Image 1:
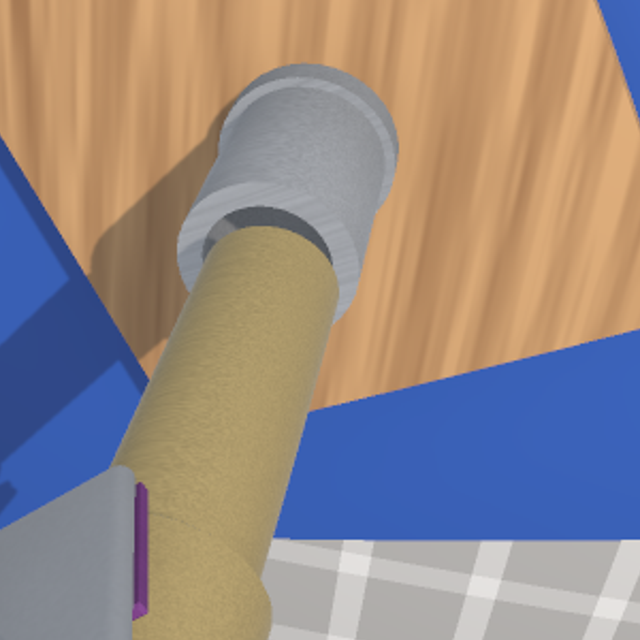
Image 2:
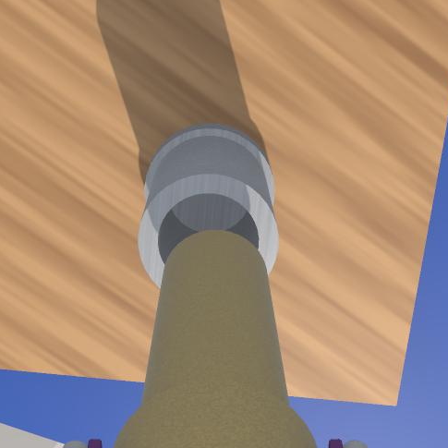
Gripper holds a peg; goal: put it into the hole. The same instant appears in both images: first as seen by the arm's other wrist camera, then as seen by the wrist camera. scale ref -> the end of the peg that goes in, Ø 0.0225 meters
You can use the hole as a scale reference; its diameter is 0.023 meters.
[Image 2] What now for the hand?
Shift the peg 2 mm left and 4 mm toward the camera. Then slide it straight in.
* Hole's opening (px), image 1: (267,264)
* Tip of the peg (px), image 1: (269,286)
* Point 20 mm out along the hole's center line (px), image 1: (242,331)
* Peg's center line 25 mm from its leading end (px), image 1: (235,380)
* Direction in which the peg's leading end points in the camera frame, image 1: [0.28, -0.59, 0.76]
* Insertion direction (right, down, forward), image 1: [0.28, -0.59, 0.76]
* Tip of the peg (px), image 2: (215,279)
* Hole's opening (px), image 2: (208,241)
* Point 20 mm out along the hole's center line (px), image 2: (207,275)
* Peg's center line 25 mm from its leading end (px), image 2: (215,331)
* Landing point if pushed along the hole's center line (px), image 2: (215,259)
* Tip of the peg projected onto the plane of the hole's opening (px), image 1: (283,248)
